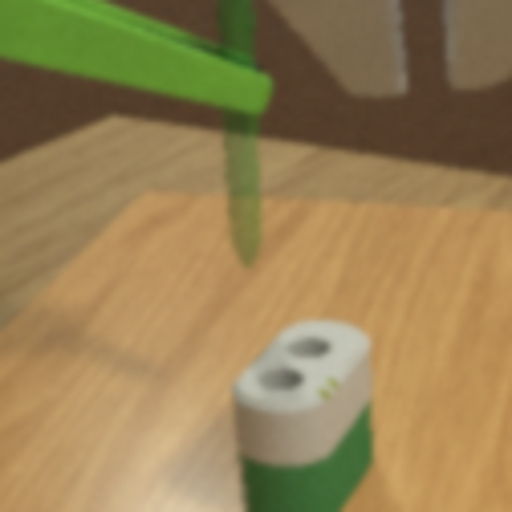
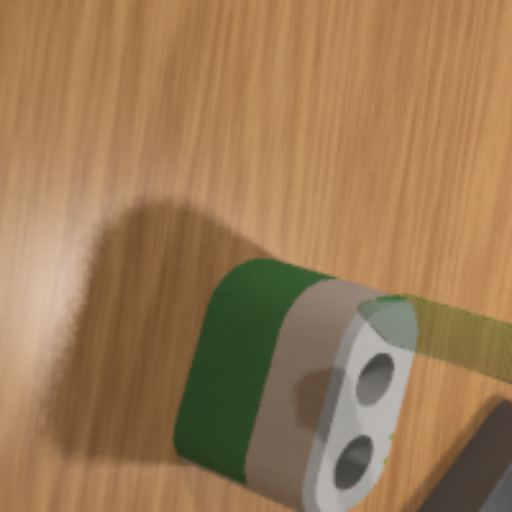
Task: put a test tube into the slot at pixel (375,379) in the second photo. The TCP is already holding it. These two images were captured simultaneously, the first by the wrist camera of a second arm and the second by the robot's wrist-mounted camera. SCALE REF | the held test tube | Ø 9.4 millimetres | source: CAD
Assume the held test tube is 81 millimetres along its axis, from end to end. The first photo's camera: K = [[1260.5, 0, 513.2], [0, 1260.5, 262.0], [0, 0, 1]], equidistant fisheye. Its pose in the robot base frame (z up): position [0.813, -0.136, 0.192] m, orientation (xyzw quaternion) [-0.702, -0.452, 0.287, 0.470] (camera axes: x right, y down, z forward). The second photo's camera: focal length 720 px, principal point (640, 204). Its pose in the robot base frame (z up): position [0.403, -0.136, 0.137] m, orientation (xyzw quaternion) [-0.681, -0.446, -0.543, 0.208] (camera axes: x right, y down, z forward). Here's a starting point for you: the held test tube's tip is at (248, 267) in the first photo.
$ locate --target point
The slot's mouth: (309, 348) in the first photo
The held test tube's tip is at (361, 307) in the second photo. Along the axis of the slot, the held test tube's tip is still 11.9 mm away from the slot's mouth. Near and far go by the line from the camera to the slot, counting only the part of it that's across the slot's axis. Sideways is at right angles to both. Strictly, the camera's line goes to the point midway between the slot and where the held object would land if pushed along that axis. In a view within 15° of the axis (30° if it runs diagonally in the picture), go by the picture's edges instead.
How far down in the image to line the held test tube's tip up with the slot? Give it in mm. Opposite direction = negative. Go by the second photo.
12.3
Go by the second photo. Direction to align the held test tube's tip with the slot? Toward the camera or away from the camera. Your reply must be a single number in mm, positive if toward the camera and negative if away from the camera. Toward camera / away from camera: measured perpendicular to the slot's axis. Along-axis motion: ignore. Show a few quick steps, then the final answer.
The second photo: leading end at (361, 307), slot at (375, 379)
The first photo: leading end at (248, 267), slot at (309, 348)
Let g be the gap along the axis, d the offset away from the second photo's camera, and s the offset downward in the second photo
s ≈ -12.3 mm
In the second photo it looks -7.4 mm out along the axis: 0.83 g + 0.56 d + 0.02 s = -7.4
In the first photo it looks 23.5 mm out along the axis: 0.89 g - 0.28 d - 0.36 s = 23.5
Solving: g = 11.9 mm, d = -30.4 mm
Answer: -30.4
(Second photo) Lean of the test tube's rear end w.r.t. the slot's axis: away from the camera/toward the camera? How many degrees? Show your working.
Leading end at (361, 307)
30 mm back along its center line: (503, 350)
If it were straight, that would be at (503, 350)
The difference has a component of 0.0 px away from the camera
At about 2.63 px/mm, that's 0.0 / 2.63 = 0.0 mm
Its rear end leans asin(0.0 / 30) = 0° that way
Answer: 0 degrees
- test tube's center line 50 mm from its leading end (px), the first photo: (238, 96)
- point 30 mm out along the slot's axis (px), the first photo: (303, 243)
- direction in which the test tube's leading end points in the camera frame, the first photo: [-0.02, 0.92, 0.39]
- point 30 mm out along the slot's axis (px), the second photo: (491, 419)
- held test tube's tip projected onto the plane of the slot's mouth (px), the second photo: (311, 291)
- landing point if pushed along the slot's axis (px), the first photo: (250, 305)
